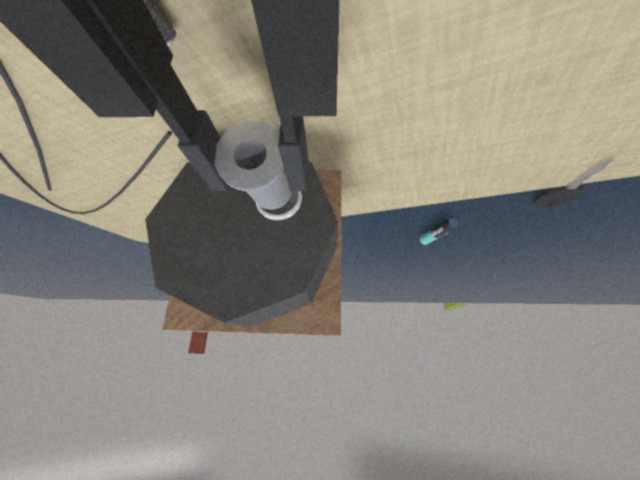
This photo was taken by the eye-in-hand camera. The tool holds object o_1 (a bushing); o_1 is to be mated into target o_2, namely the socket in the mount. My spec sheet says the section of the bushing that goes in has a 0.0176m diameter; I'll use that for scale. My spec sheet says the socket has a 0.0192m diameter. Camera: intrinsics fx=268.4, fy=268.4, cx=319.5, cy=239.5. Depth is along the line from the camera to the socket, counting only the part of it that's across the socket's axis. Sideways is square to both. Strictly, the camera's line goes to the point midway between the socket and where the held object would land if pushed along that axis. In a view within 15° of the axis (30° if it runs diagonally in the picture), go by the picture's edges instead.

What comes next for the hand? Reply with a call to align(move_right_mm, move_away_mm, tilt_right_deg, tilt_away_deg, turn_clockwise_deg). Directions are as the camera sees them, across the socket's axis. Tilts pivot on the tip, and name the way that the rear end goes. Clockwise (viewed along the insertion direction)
align(1.5, 2.7, 5, 8, 0)

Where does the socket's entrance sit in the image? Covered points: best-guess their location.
(278, 196)

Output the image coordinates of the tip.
(272, 189)

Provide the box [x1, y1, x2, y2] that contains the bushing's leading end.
[252, 171, 292, 209]

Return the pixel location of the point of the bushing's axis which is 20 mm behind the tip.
(259, 168)

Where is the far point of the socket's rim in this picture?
(272, 180)

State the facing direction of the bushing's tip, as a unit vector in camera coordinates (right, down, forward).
[0.06, 0.20, 0.98]

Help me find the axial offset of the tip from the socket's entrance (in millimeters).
11.3

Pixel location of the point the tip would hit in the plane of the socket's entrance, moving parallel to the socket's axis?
(277, 202)

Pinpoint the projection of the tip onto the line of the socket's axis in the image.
(273, 183)
